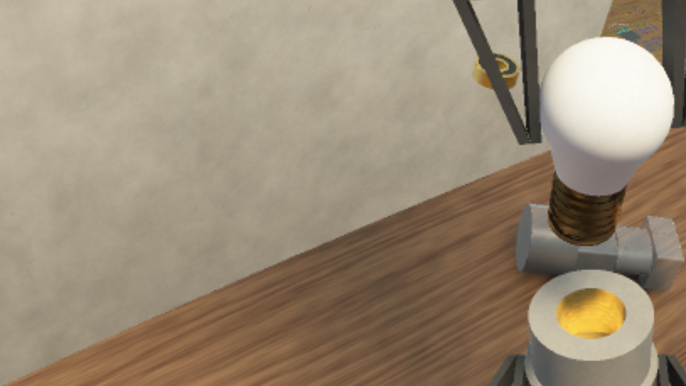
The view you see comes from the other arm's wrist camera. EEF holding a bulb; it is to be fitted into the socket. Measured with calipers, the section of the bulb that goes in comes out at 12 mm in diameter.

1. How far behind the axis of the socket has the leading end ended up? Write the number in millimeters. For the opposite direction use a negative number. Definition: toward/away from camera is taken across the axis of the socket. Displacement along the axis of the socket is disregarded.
1.2
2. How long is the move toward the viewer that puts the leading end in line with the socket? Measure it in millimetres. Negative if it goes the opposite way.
1.2
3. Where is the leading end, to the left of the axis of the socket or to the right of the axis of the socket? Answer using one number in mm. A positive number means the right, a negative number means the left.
-1.6
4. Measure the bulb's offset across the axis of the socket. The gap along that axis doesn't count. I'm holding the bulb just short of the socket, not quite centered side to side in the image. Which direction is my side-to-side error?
Leftward.
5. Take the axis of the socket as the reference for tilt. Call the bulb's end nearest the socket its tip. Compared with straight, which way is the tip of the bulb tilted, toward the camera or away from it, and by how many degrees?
Away from the camera, 5°
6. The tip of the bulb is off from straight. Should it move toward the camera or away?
toward
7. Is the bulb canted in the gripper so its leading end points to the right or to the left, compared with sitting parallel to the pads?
left
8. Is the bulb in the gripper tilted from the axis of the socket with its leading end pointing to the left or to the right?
left
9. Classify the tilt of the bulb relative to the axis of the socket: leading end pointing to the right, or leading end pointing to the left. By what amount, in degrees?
left, 9°
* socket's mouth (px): [591, 312]
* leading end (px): [581, 222]
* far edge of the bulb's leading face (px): [582, 198]
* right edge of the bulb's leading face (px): [615, 225]
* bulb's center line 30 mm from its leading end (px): [611, 77]
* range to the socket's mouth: 15.3 cm
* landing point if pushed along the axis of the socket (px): [582, 308]
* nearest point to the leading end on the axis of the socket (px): [591, 226]
